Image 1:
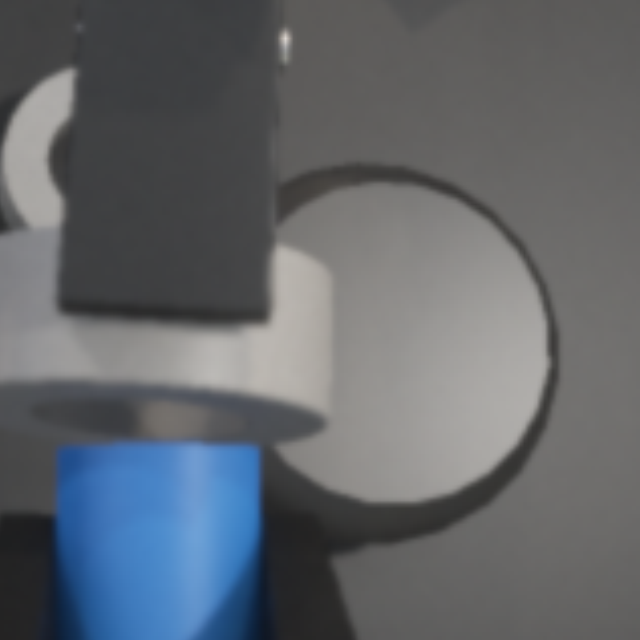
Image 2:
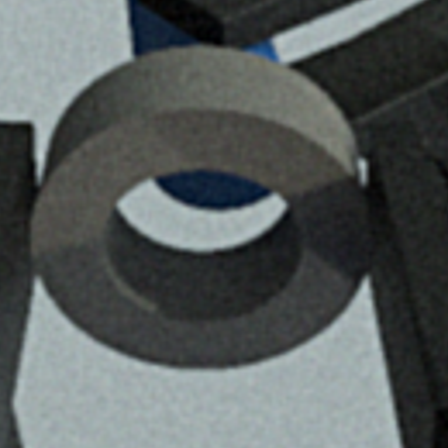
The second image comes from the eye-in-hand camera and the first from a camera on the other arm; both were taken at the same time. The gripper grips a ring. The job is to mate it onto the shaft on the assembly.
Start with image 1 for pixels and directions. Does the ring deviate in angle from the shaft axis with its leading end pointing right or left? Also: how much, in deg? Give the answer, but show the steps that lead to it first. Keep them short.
Leading end at (139, 419)
10 mm back along its center line: (146, 318)
If it were straight, that would be at (140, 316)
The difference has a component of 6.2 px right
At about 10.61 px/mm, that's 6.2 / 10.61 = 0.6 mm
Its back end leans asin(0.6 / 10) = 3° that way, so its leading end points left
So: Left, 3 degrees
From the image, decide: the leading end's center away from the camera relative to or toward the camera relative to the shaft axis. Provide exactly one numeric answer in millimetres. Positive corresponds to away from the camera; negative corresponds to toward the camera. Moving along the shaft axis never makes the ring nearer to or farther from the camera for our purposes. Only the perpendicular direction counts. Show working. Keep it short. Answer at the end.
Image 1: leading end at (139, 419), shaft at (157, 449)
Image 2: leading end at (201, 178), shaft at (224, 150)
Let g be the gap along the axis, d the offset away from image 1's camera, and s the offset to the right in image 1
s ≈ -1.7 mm
In image 1 it looks 2.9 mm out along the axis: 1.0 g - 0.05 d = 2.9
In image 2 it looks -3.2 mm across the axis (right is positive): -0.98 d + 0.18 s = -3.2
Solving: g = 3.0 mm, d = 3.0 mm
So: 3.0
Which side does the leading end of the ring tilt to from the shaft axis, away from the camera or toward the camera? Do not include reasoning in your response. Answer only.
Toward
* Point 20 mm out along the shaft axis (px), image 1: (157, 239)
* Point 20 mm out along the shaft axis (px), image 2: (249, 257)
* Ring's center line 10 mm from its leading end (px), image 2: (201, 227)
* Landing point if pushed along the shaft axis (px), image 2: (198, 163)
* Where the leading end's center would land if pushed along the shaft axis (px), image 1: (139, 451)
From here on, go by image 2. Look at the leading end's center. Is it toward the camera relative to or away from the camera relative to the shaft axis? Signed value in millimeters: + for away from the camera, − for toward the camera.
1.2
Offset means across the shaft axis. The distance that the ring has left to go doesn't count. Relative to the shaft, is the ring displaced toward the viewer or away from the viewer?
Away from the viewer
